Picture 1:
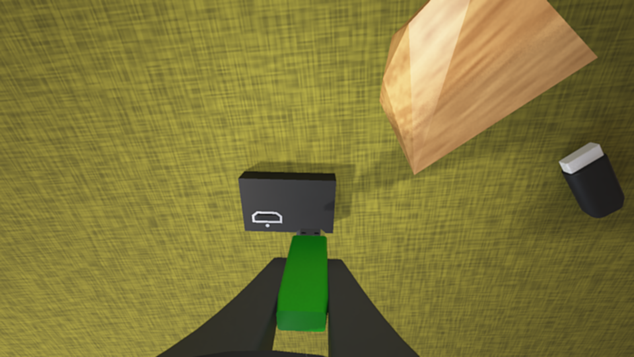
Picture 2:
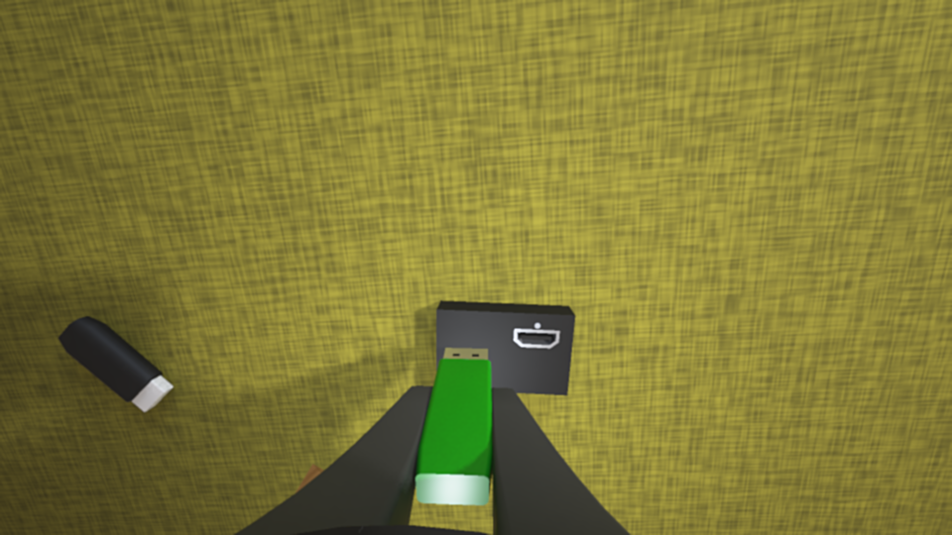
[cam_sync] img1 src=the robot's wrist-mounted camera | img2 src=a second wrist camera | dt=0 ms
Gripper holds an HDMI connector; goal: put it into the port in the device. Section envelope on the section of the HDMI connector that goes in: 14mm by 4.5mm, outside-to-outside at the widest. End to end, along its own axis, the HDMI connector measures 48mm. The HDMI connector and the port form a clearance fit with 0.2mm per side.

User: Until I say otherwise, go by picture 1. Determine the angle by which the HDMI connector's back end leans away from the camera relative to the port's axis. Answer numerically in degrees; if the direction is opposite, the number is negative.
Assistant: -5
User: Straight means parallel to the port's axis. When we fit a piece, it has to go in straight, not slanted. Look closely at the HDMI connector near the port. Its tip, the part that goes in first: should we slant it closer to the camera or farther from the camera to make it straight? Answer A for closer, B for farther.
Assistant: A
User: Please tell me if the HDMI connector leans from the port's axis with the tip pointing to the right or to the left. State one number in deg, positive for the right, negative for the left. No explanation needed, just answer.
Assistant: +2
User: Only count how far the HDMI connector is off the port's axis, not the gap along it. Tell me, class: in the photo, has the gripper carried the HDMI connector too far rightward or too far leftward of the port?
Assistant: It has carried it too far rightward.
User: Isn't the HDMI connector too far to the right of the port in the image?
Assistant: Yes
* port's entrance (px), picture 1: [267, 217]
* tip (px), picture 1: [310, 232]
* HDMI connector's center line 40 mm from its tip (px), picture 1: [303, 298]
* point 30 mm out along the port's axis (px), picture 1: [251, 255]
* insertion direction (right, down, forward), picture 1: [0.02, -0.40, 0.92]
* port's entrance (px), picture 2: [536, 338]
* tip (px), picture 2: [466, 353]
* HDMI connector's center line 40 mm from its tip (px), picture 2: [456, 454]
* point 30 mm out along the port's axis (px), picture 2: [549, 384]
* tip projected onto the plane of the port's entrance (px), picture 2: [469, 336]
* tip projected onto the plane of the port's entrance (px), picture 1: [311, 217]
